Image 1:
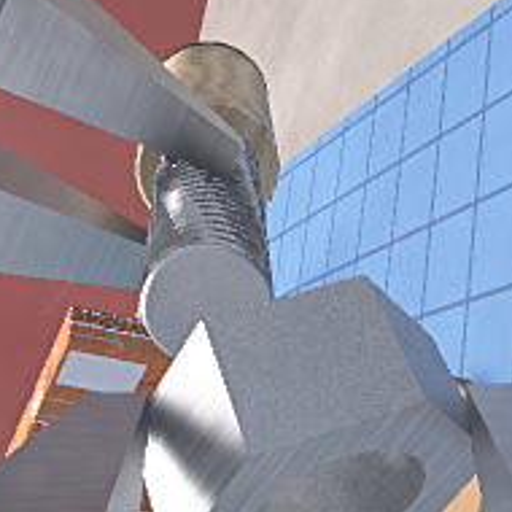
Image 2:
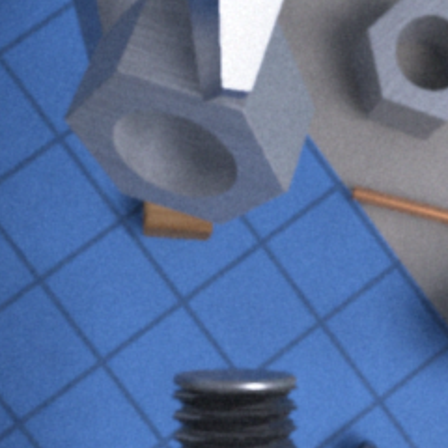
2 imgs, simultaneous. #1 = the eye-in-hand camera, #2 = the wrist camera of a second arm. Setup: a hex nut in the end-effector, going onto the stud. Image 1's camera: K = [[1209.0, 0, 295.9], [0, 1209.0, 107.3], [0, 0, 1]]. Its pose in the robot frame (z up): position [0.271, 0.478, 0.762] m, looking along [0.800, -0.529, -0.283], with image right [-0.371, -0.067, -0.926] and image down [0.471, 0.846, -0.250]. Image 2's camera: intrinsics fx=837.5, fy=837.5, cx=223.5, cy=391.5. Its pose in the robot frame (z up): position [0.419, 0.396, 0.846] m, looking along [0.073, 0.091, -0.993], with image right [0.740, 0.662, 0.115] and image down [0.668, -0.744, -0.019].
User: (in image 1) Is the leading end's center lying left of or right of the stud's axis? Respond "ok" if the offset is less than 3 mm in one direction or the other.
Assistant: Right

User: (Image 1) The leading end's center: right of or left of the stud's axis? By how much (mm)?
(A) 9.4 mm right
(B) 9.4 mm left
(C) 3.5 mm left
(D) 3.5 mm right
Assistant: A

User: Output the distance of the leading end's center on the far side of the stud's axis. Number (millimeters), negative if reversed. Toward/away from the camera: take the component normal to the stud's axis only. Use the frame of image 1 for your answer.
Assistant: -5.7

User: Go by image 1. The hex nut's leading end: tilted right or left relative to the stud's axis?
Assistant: Left

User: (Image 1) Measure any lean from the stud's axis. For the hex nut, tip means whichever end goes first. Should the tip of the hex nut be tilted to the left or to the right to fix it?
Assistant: The tip should be tilted to the right.

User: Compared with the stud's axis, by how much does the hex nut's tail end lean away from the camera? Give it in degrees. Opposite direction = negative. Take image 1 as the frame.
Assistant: 29

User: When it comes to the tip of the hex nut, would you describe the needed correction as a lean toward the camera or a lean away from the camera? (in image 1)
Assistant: Away

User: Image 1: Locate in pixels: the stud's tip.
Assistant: (207, 307)

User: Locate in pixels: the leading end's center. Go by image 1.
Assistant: (285, 379)

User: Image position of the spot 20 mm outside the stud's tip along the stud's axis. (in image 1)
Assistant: (207, 373)

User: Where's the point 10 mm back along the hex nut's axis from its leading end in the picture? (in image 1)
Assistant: (314, 451)

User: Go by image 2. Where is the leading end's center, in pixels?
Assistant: (174, 156)

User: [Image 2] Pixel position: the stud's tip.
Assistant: (234, 374)

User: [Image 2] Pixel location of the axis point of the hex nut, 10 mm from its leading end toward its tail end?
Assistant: (194, 106)

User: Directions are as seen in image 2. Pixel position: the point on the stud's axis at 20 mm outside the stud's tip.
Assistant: (235, 243)

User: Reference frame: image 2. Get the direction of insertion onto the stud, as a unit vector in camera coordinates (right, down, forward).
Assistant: [0.00, 0.99, 0.12]

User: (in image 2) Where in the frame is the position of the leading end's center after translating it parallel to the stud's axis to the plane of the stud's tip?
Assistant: (176, 370)

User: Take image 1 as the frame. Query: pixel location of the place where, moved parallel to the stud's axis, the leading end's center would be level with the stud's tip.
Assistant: (271, 266)

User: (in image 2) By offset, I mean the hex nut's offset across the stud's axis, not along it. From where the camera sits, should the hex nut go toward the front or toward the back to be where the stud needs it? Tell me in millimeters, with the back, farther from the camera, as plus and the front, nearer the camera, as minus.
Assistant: -5.9 mm
